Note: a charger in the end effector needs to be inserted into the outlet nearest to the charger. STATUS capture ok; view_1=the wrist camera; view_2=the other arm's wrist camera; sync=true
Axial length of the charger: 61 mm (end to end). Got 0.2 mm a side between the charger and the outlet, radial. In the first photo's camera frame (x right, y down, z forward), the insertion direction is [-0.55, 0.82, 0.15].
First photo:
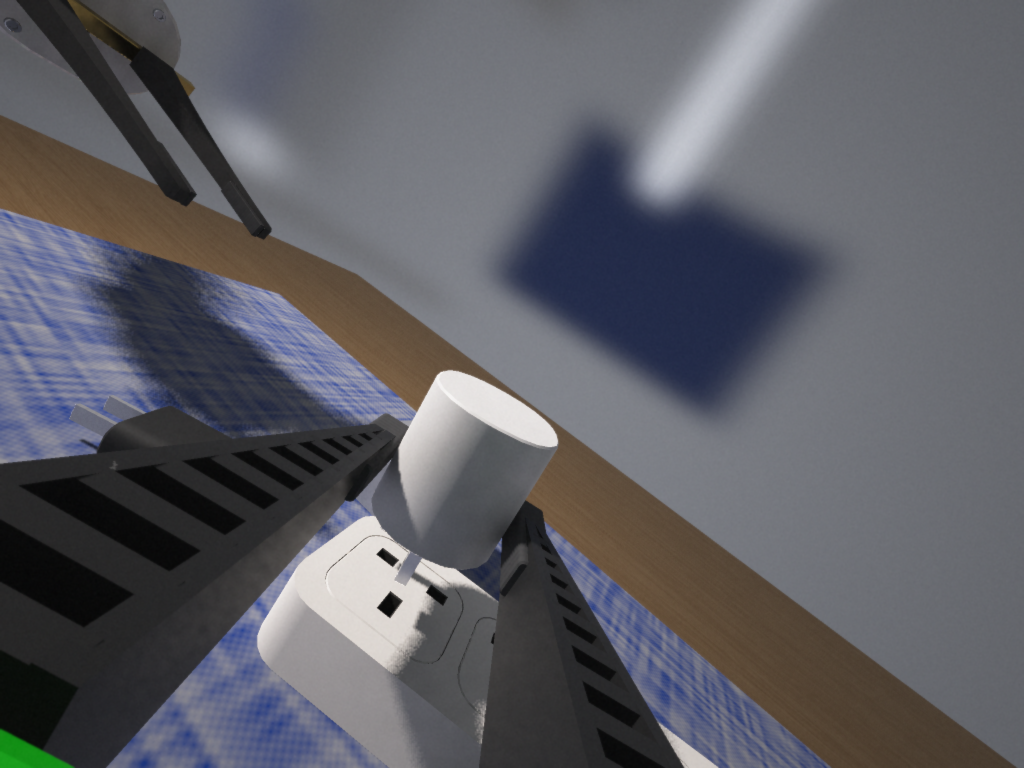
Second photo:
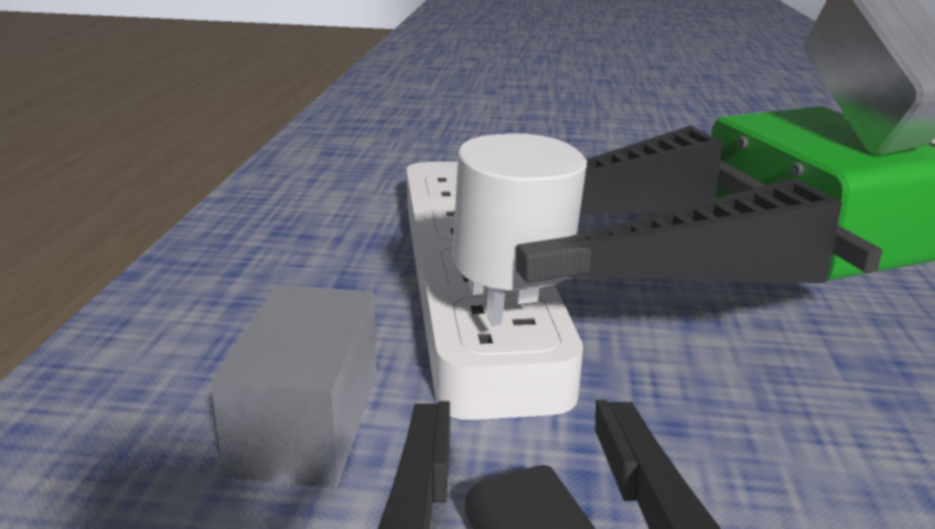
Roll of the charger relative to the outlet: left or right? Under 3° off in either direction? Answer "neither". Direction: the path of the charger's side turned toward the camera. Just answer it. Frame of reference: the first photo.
Right
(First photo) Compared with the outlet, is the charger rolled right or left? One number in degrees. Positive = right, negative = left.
10
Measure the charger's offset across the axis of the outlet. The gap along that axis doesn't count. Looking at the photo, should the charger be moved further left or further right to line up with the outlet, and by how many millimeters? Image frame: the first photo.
Further right, 3.0 mm
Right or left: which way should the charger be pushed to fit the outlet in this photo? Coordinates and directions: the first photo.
It should be pushed to the right.
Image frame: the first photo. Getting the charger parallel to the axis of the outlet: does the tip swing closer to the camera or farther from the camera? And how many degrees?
1° closer
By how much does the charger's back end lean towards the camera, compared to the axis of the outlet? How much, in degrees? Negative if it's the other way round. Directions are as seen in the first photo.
1
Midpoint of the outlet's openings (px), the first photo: (400, 590)
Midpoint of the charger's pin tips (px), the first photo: (409, 561)
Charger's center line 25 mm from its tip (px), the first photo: (444, 500)
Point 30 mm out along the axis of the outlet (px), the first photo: (447, 521)
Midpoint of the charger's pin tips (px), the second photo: (507, 303)
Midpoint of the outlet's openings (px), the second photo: (505, 322)
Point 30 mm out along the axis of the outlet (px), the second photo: (508, 254)
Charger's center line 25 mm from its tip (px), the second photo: (513, 245)
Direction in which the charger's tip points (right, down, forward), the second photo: [-0.06, 0.88, 0.47]
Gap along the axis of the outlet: 10.5 mm
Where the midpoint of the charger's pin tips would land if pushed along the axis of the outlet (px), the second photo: (506, 326)
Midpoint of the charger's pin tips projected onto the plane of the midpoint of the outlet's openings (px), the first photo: (393, 585)
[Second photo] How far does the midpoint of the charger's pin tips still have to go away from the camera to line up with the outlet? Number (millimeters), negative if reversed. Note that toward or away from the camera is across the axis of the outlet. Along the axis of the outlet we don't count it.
3.0
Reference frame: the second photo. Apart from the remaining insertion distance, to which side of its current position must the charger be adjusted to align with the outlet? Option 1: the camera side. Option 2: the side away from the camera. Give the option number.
2
